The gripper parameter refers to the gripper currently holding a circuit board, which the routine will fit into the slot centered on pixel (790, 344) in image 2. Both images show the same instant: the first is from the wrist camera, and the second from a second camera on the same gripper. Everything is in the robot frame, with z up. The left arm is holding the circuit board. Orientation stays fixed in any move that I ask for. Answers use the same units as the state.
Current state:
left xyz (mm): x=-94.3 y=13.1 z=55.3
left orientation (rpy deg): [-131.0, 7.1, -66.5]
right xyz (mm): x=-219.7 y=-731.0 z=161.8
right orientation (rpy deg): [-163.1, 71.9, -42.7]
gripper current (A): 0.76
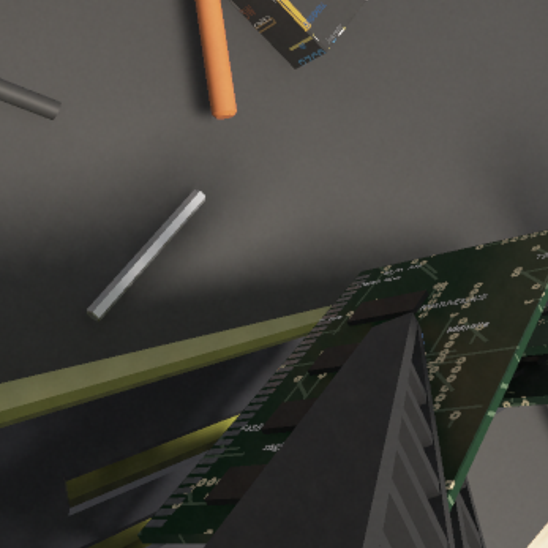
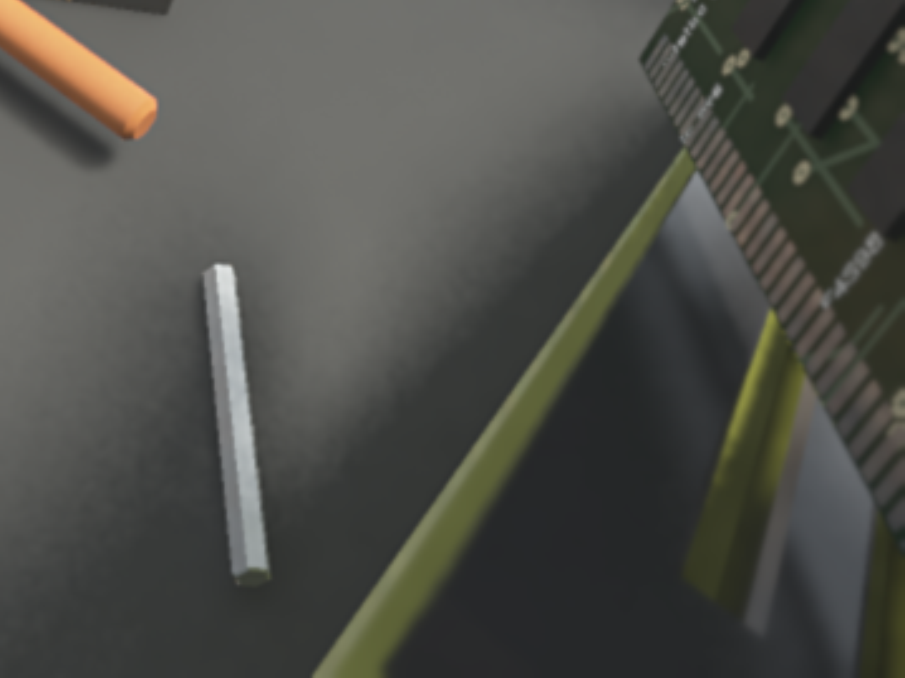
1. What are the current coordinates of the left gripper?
x=-94.3 y=13.1 z=55.3
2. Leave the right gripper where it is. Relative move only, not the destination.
x=0.0 y=0.0 z=0.0
